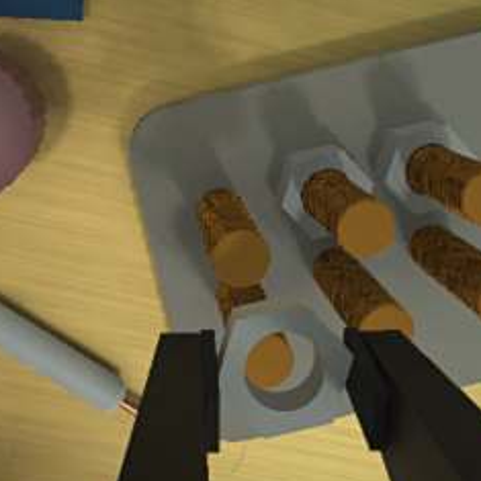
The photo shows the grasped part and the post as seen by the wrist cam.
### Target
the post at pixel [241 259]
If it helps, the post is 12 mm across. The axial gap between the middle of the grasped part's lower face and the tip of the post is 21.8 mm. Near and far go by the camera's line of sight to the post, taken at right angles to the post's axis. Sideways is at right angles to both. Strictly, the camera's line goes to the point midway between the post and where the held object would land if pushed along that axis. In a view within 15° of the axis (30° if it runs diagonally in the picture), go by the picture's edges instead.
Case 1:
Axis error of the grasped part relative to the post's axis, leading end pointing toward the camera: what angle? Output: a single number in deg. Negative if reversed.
-10
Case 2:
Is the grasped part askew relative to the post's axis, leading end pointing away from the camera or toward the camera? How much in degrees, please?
Away, 10 deg
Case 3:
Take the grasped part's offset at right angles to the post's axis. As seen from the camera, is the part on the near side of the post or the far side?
far
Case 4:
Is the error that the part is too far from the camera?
Yes
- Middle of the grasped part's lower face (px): (277, 355)
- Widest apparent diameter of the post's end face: 59 px
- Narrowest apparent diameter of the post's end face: 56 px
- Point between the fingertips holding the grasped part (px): (278, 352)
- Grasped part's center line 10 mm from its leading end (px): (284, 371)
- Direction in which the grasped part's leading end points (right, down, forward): [0.01, -0.03, 1.00]
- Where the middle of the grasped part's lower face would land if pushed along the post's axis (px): (257, 309)
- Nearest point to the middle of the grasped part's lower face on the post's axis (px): (258, 298)
